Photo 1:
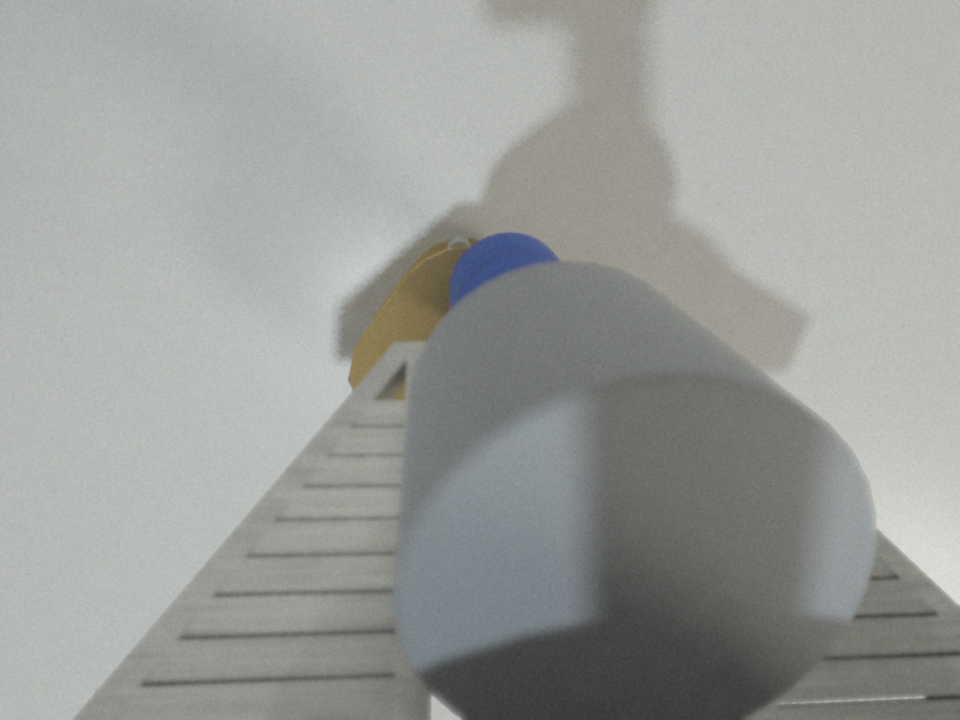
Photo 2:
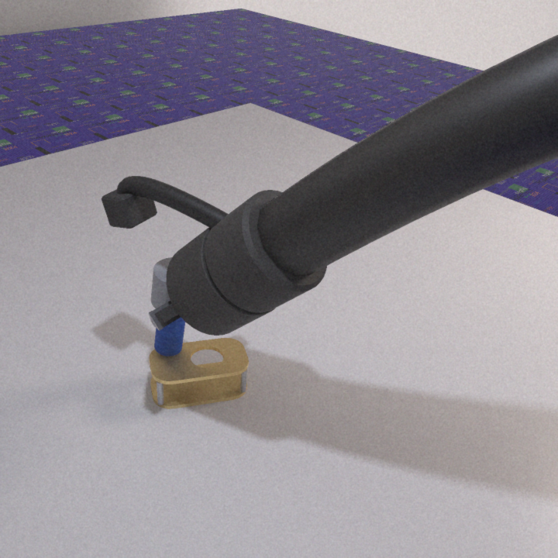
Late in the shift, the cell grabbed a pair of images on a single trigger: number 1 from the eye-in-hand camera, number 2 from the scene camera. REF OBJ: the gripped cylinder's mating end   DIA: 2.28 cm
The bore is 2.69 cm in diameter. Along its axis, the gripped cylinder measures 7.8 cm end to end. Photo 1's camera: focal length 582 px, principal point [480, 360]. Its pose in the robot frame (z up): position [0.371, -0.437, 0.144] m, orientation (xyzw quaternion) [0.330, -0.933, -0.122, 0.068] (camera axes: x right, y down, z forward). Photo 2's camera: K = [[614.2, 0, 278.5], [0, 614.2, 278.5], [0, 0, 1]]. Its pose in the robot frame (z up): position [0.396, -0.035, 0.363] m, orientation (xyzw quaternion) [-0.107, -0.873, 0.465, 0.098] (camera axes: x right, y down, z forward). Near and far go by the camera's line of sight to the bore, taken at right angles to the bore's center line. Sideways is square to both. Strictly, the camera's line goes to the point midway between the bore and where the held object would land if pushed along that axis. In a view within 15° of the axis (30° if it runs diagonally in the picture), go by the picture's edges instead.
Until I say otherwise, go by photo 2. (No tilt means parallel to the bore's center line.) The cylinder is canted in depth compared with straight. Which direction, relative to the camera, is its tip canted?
Away from the camera
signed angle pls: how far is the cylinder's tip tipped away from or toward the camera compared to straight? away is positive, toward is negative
+3.5°
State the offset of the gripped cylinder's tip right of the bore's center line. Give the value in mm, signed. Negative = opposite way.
-31.5
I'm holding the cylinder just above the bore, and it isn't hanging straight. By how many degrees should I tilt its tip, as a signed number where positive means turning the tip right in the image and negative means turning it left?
6.2°
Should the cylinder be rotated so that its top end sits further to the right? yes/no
no
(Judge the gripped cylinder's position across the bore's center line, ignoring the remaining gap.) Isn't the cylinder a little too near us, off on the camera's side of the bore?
No
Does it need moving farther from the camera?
No.
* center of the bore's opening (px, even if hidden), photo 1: [561, 436]
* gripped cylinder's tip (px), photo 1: [507, 291]
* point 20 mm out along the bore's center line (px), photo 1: [581, 480]
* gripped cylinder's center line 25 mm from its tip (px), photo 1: [527, 336]
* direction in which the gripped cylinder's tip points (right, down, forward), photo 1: [-0.08, -0.39, 0.92]
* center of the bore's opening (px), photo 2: [207, 356]
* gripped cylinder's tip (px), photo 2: [168, 346]
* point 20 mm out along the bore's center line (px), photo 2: [207, 337]
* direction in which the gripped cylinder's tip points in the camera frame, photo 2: [-0.19, 0.79, 0.58]
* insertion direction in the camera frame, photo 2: [-0.07, 0.83, 0.55]
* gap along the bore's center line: 2.0 mm
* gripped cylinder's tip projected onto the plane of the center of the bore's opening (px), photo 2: [168, 348]
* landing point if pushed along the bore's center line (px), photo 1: [506, 289]
